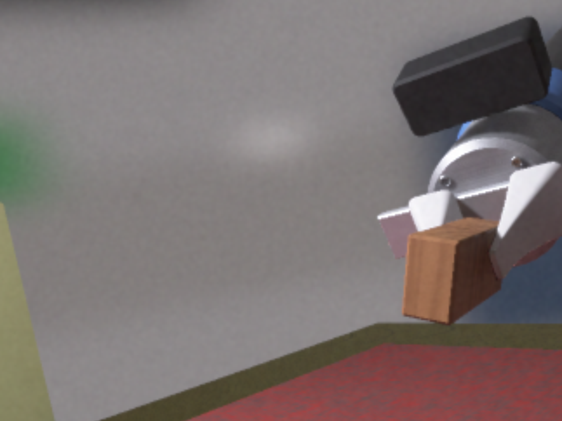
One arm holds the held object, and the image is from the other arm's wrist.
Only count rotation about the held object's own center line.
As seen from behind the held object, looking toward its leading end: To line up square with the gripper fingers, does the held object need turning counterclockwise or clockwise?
Clockwise
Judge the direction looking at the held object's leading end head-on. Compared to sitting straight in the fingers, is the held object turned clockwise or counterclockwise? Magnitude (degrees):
Clockwise, 20°
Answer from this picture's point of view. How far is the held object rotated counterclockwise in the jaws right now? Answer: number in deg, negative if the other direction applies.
-20
